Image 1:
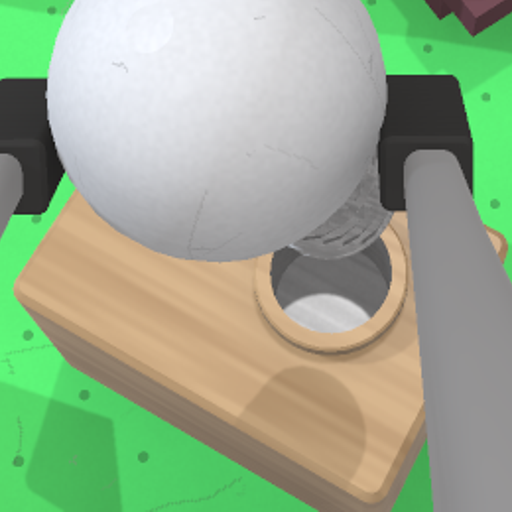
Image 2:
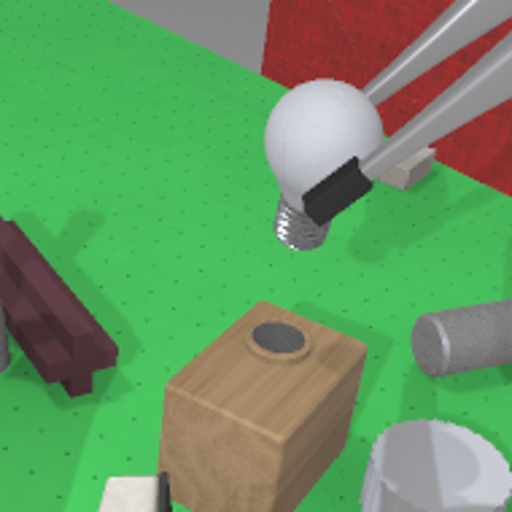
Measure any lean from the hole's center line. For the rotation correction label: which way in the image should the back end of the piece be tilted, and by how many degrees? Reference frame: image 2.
Left, 4°

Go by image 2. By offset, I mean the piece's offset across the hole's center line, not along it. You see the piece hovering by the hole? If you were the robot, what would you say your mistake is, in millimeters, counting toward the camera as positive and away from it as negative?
-1.0 mm

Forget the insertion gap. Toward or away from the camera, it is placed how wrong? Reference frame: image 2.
Too far away from the camera

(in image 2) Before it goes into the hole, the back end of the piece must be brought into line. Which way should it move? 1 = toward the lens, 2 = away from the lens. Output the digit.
2

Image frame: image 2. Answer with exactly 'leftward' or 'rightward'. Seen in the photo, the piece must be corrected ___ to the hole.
leftward
